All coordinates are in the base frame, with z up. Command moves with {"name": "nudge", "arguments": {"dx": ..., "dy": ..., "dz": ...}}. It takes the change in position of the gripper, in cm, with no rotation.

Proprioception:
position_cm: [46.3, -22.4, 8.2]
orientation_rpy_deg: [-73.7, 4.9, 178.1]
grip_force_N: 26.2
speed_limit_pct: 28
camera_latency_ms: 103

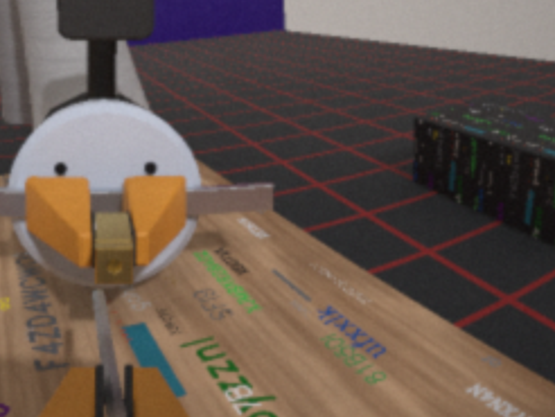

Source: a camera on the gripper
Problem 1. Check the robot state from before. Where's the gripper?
[46.3, -22.4, 8.2]
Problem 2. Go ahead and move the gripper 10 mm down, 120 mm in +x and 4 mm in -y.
{"name": "nudge", "arguments": {"dx": 12.0, "dy": -0.4, "dz": -1.0}}
